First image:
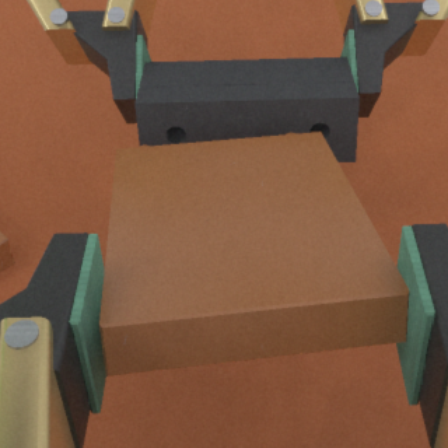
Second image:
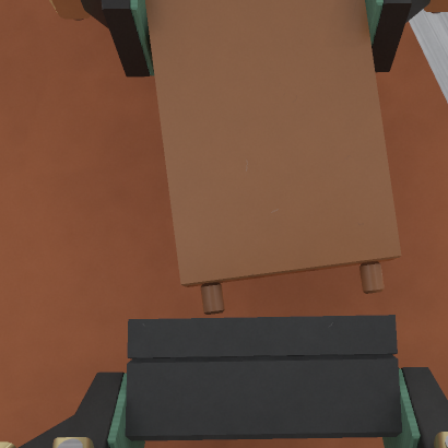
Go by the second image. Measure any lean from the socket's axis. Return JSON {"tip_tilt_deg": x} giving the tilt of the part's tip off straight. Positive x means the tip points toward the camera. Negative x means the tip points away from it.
{"tip_tilt_deg": -8}
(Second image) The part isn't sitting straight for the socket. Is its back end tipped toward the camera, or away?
Toward
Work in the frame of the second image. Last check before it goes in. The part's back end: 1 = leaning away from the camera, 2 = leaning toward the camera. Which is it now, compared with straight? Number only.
2
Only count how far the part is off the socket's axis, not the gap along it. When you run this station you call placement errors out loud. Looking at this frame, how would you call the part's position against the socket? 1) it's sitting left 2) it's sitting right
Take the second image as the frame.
2
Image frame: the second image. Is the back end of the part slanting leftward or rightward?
It slants leftward.
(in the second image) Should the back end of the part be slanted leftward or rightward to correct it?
It should be slanted rightward.
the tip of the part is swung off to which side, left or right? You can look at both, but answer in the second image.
right
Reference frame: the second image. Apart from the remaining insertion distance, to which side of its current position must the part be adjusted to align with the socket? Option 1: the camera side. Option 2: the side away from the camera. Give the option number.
1
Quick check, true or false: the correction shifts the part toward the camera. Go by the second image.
True
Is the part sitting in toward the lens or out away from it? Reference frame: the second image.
out
